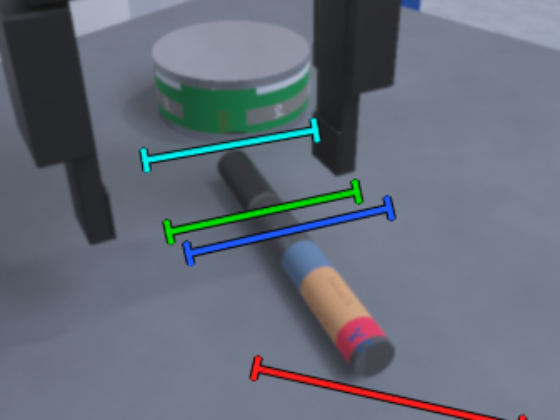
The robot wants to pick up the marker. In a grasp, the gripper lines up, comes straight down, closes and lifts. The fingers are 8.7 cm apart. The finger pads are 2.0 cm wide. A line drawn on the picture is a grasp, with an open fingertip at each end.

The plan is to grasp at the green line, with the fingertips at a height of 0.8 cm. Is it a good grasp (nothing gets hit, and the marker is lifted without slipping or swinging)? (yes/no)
yes
